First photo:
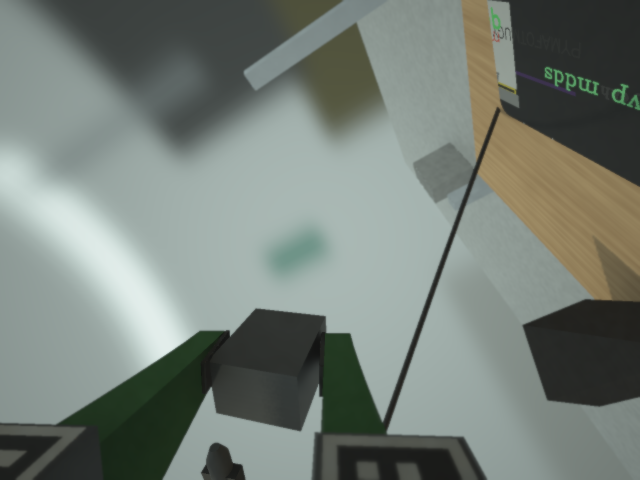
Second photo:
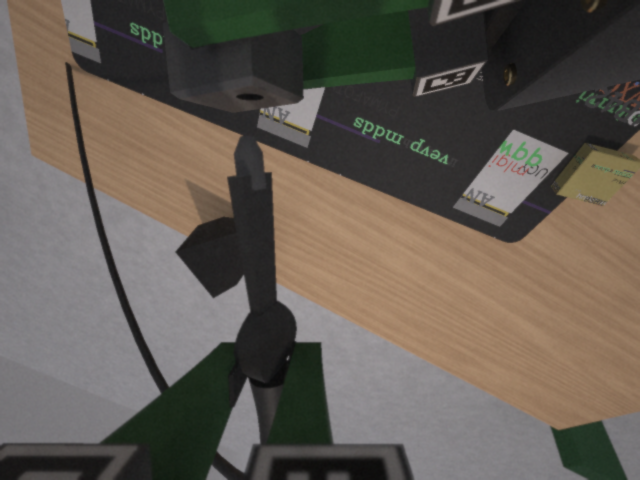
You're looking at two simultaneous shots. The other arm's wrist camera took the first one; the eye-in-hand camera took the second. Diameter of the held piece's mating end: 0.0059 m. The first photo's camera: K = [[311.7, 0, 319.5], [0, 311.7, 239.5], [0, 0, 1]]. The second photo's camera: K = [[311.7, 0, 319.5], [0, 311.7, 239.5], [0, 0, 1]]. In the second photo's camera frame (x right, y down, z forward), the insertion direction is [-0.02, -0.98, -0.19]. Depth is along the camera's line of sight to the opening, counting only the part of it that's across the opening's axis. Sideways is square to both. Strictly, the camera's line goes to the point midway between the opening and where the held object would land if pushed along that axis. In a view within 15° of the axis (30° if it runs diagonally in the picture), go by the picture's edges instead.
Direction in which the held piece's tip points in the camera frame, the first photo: [-0.14, -0.94, -0.30]
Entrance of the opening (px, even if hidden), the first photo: (263, 399)
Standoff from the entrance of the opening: 10.6 mm
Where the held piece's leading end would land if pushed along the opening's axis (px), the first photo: (208, 414)
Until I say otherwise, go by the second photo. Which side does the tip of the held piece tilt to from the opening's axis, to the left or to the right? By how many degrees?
Left, 2°
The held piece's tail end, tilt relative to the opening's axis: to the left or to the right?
Right
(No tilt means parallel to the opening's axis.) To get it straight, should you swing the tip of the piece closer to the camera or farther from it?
farther
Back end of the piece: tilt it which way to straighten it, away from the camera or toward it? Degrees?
Toward the camera, 6°
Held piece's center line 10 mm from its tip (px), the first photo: (223, 475)
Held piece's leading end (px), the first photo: (214, 447)
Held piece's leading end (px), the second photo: (246, 136)
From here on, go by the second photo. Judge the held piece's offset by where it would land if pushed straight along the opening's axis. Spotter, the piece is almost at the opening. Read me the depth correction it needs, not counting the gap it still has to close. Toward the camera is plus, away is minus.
-13.4 mm
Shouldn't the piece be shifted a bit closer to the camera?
No
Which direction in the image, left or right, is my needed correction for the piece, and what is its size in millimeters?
Right, 1.3 mm
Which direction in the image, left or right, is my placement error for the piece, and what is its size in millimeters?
Left, 1.3 mm
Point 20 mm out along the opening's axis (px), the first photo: (270, 457)
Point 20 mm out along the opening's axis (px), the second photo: (255, 182)
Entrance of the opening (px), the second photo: (250, 97)
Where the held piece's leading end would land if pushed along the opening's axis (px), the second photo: (243, 79)
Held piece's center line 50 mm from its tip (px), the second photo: (268, 347)
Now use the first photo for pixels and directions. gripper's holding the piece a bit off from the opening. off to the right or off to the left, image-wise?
to the left
